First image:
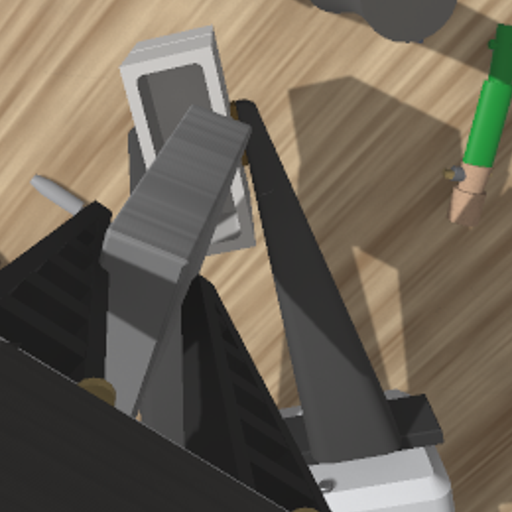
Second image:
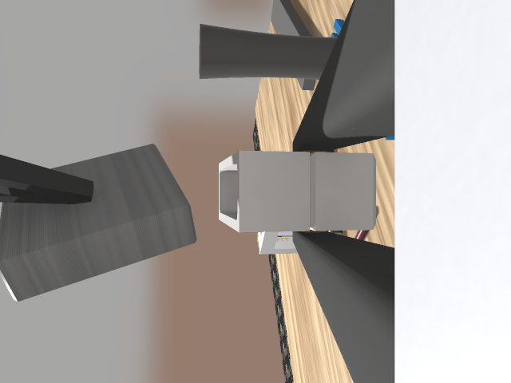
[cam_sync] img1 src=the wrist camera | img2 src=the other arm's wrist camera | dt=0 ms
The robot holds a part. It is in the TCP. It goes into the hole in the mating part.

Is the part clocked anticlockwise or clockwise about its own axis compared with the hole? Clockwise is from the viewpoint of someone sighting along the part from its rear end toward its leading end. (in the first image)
Clockwise
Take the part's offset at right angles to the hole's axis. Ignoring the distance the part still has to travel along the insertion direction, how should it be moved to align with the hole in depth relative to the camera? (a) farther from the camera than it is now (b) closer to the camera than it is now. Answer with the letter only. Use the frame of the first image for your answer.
b
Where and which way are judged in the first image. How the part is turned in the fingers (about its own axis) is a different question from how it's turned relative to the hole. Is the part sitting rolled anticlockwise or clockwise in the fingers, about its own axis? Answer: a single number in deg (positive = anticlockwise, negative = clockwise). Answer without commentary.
26
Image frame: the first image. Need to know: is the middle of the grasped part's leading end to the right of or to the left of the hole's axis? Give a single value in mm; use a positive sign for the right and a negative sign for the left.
2
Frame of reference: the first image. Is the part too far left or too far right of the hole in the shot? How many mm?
Right, 2 mm
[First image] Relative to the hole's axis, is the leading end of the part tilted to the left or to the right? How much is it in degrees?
Right, 13°
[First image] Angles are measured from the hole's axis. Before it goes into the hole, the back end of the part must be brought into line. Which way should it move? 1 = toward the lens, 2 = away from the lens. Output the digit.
1
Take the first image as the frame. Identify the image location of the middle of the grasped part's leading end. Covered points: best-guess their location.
(195, 195)
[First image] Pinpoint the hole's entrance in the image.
(190, 160)
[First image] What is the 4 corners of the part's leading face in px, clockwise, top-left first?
(195, 105), (249, 126), (196, 272), (150, 253)
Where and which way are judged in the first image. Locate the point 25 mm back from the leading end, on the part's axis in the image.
(164, 254)
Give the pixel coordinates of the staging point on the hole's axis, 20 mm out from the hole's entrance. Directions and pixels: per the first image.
(187, 185)
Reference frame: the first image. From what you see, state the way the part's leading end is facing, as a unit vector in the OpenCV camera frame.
[0.26, -0.50, 0.83]
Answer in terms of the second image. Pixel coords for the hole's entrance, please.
(227, 191)
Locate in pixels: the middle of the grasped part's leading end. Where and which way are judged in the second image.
(174, 187)
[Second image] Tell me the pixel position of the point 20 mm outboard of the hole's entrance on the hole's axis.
(171, 191)
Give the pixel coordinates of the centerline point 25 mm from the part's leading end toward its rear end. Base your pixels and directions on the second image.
(101, 208)
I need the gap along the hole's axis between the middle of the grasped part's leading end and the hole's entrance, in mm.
19 mm
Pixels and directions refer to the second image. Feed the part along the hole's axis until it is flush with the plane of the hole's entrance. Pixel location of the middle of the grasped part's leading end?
(228, 187)
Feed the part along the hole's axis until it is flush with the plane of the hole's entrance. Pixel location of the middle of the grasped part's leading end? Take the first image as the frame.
(198, 170)
